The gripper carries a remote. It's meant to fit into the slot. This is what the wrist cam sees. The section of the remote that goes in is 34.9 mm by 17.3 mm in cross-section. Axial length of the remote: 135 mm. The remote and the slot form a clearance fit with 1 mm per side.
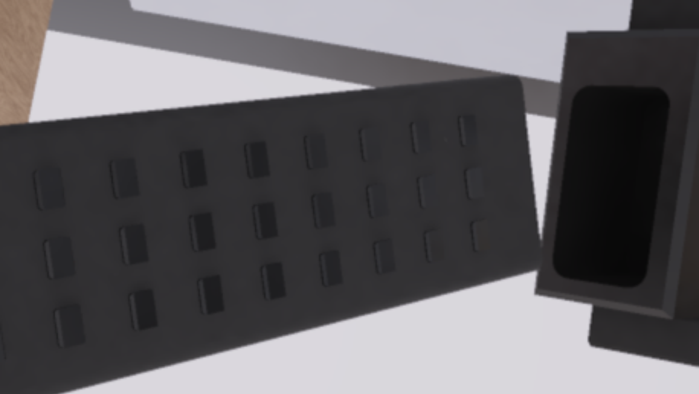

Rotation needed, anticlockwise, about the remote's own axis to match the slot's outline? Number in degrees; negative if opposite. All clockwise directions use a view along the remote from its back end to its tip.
-9.9
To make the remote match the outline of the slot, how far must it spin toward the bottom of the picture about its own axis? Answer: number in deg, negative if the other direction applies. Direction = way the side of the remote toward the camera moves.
9.9
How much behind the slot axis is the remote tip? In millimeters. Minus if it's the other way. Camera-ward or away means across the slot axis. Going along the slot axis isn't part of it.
8
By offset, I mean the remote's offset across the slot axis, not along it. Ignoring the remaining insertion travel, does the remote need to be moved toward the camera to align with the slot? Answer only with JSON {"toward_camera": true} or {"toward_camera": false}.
{"toward_camera": true}
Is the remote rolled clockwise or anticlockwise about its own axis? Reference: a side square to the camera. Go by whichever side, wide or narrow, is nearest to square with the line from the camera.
Clockwise
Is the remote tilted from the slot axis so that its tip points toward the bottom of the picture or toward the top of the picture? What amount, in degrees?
8.3° up
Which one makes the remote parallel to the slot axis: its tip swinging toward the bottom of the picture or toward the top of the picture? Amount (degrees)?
8.3° down
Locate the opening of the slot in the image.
(608, 185)
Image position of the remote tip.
(491, 177)
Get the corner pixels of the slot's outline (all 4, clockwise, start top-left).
(574, 84), (672, 86), (644, 291), (549, 276)
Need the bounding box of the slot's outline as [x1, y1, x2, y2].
[549, 84, 672, 291]
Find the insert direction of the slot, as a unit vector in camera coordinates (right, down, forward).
[0.80, -0.02, 0.60]
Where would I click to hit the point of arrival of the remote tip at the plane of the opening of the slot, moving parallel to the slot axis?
(571, 181)
